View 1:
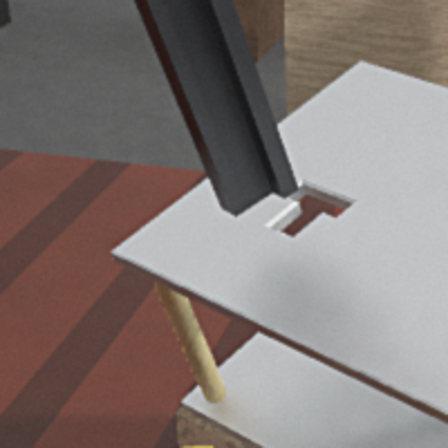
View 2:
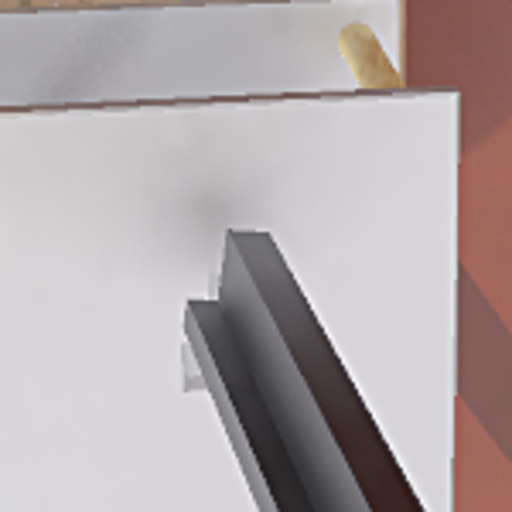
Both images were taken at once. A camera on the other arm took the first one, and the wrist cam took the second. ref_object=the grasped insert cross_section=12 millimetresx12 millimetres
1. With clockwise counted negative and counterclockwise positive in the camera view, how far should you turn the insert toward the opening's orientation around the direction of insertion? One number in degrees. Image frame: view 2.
+9°
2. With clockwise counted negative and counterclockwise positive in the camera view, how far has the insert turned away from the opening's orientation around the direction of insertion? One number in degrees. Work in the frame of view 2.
-9°
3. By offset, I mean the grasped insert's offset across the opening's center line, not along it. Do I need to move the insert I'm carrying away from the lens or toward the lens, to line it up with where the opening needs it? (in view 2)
I need to move it away from the lens.
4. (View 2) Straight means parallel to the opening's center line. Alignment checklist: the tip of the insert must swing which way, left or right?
right
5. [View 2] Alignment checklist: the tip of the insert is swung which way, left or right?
left
